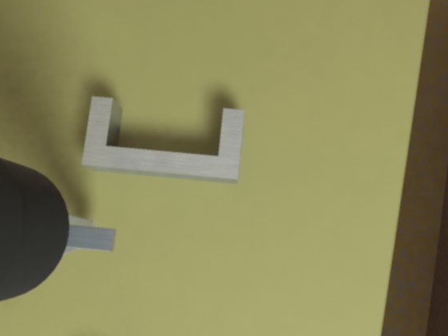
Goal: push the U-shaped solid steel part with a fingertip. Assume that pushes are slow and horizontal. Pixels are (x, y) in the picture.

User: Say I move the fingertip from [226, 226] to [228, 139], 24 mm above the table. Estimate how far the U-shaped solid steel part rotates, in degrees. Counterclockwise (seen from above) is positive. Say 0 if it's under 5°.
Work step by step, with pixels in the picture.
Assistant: In the picture, it goes mostly up.
The center of mass is at [165, 151].
The push's line passes right of the center of mass.
Pushing up, right of the center of mass, turns it counterclockwise.
Answer: 25
